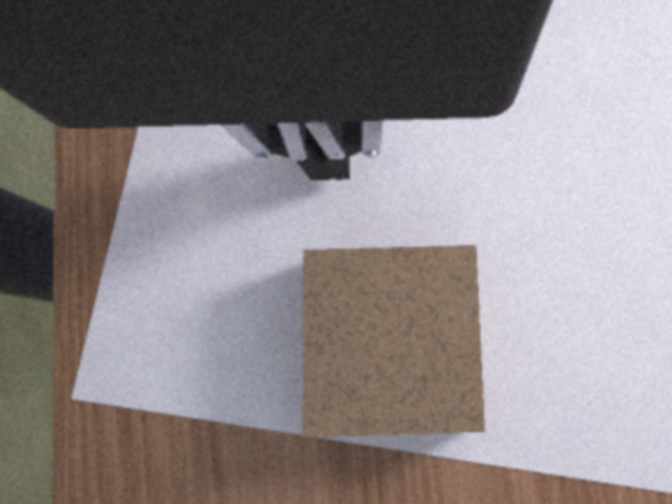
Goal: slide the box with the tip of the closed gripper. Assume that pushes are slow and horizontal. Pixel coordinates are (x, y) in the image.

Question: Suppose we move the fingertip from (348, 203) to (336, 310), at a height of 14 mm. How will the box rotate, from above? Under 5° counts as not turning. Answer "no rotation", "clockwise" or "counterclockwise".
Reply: counterclockwise
